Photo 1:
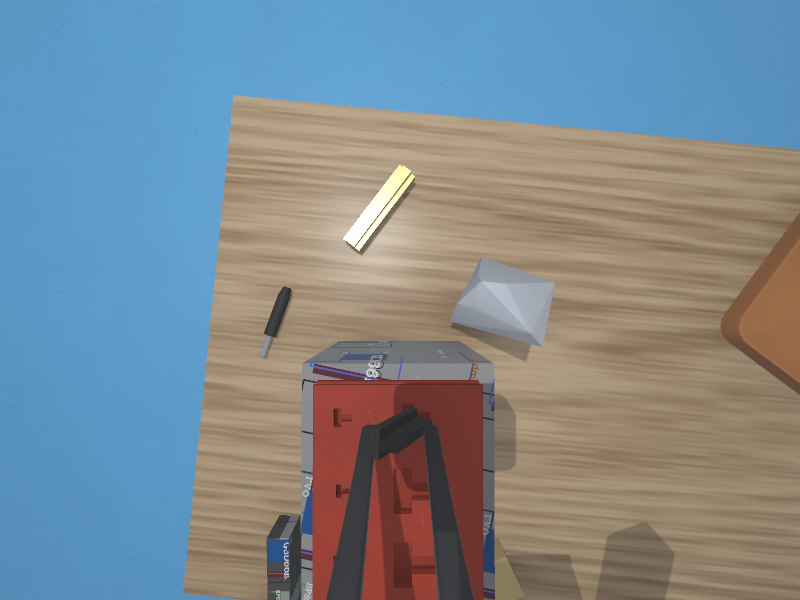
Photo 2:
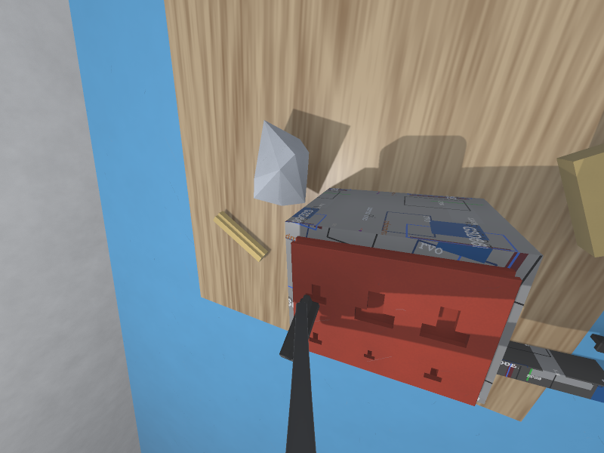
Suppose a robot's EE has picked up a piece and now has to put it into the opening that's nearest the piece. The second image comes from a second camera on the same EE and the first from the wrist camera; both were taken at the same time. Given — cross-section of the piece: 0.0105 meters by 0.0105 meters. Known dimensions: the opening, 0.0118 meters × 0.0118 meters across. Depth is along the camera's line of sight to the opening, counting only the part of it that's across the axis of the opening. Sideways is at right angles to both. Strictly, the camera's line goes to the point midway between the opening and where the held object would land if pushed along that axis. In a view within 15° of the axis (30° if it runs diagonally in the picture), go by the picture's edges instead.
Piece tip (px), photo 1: (421, 421)
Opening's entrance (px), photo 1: (415, 418)
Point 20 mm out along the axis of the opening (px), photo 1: (418, 436)
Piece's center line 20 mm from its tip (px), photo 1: (397, 436)
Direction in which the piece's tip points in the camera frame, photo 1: [0.49, 0.05, 0.87]
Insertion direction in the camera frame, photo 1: [0.00, 0.01, 1.00]
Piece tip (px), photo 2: (309, 298)
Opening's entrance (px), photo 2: (315, 294)
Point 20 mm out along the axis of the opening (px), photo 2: (302, 318)
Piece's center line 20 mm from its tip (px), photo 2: (295, 336)
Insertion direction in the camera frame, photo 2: [0.38, -0.35, 0.86]
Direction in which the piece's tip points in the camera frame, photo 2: [0.36, -0.76, 0.55]
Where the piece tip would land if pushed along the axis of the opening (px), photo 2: (313, 291)
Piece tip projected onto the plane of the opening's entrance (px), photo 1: (420, 415)
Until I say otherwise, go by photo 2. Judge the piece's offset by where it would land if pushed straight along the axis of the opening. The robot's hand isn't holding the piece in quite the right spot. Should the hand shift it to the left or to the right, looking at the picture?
It should shift it to the right.
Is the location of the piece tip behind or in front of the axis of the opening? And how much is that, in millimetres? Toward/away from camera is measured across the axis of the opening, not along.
1.4 mm in front
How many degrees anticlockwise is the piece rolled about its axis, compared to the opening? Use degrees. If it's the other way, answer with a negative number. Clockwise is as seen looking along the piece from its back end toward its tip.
0
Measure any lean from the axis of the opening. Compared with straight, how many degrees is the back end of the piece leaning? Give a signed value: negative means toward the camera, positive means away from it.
+28°
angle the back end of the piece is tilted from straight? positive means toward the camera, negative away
-28°
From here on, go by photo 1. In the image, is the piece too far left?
No
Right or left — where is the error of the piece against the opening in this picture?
Right
